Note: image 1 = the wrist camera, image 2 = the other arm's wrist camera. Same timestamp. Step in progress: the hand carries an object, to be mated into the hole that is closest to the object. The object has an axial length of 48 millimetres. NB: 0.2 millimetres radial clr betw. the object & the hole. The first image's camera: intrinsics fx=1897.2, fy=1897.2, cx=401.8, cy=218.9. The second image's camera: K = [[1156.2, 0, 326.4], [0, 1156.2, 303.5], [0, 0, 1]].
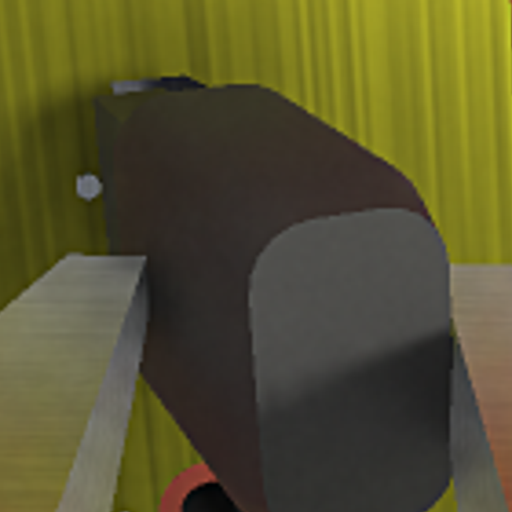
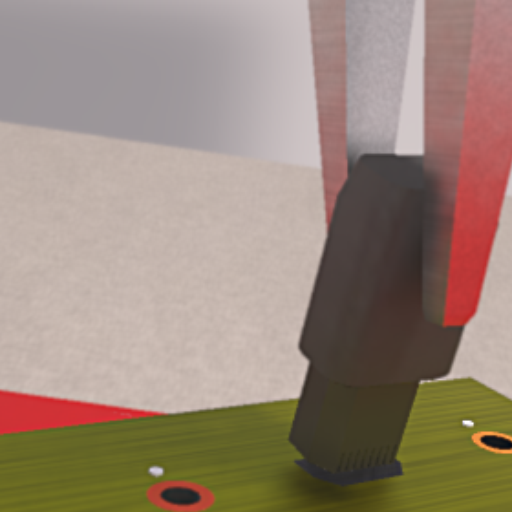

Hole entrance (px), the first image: (182, 176)
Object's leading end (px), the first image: (159, 187)
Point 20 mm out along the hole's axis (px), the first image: (204, 244)
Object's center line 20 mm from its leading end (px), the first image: (226, 252)
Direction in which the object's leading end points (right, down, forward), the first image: [-0.36, -0.25, 0.90]
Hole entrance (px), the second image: (354, 466)
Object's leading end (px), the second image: (347, 451)
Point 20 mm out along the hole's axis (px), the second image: (373, 347)
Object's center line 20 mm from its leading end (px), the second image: (379, 343)
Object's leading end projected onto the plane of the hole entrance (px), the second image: (345, 461)
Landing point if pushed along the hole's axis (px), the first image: (158, 182)
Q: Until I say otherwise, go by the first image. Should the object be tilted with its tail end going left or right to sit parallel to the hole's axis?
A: Left
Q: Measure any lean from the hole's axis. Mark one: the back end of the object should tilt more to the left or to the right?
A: left
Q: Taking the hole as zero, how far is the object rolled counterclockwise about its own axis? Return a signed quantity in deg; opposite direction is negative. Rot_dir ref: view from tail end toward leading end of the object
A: 0
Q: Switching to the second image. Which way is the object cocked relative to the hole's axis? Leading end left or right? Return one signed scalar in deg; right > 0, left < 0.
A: -6
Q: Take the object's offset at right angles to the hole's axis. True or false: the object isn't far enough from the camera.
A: False
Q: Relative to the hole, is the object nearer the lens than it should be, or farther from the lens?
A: Farther
